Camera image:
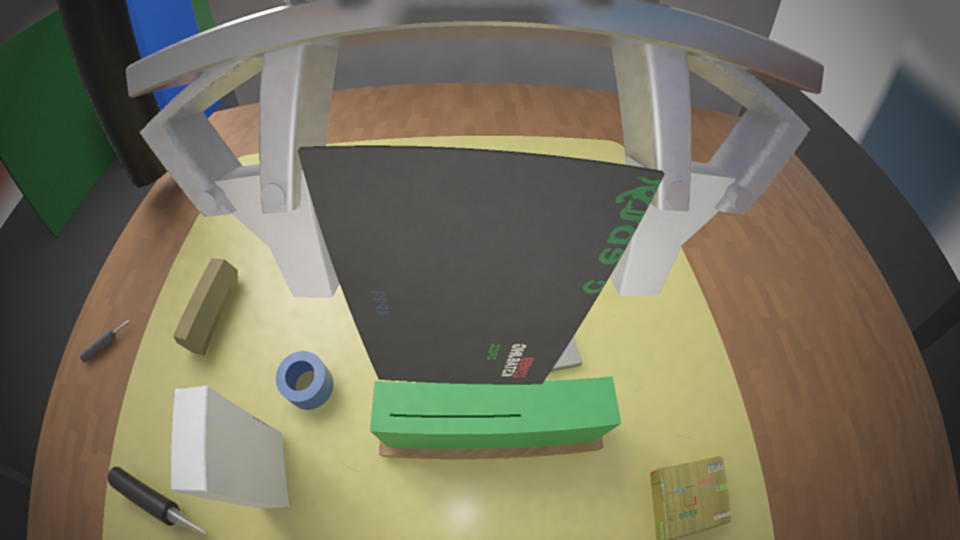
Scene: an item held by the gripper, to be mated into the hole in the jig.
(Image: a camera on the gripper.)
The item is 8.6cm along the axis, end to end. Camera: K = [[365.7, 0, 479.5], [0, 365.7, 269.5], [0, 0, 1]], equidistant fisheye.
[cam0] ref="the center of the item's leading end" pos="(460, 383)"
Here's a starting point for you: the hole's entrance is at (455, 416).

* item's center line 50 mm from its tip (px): (470, 298)
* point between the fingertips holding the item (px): (475, 284)
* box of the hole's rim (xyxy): [391, 413, 518, 416]
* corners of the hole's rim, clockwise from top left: (392, 413), (518, 413), (518, 416), (391, 416)
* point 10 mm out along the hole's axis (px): (454, 410)
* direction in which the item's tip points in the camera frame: [-0.09, 0.61, 0.78]
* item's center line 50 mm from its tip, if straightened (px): (457, 299)
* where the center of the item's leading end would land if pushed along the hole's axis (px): (462, 411)
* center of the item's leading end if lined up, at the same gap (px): (451, 389)

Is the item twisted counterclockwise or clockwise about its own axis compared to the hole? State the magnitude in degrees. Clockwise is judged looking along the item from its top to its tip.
clockwise, 0.8 deg

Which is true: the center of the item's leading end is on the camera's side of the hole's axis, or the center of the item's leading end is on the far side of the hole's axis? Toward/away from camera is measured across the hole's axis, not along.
far side

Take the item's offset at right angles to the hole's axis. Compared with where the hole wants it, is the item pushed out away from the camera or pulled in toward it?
Pushed out

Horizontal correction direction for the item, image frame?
left

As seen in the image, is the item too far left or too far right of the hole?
Too far right
